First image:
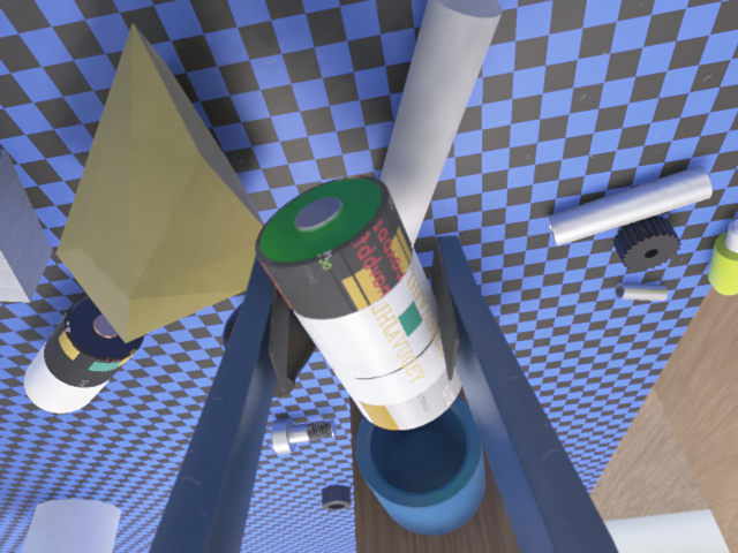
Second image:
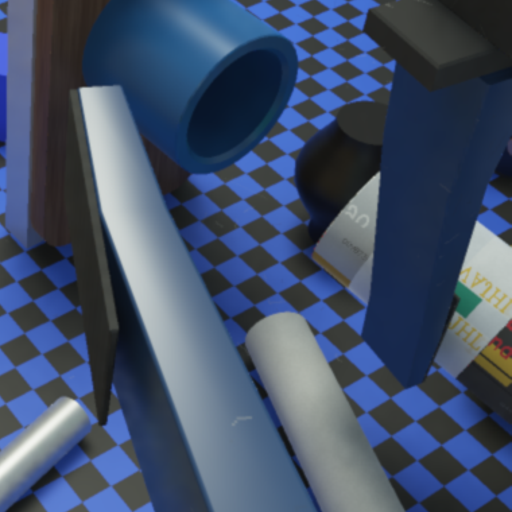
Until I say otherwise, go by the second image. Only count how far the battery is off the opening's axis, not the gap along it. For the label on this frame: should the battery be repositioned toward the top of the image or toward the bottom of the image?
Top
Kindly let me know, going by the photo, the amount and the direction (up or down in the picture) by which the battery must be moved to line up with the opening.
Up, 3 mm
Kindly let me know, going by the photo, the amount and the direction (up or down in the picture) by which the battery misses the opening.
Down, 3 mm
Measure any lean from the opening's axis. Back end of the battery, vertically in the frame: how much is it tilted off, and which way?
2°, down
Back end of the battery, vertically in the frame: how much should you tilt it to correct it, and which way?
2°, up
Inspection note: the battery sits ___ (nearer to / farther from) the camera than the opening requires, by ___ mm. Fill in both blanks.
Nearer to, 3 mm
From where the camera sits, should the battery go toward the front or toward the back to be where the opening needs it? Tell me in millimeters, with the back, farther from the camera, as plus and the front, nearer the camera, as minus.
+3 mm
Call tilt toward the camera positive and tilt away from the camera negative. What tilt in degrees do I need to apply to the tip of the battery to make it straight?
-16°
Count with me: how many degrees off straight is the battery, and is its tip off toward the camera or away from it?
16 degrees, toward the camera.
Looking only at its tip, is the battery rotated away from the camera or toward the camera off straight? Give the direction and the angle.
Toward the camera, 16°
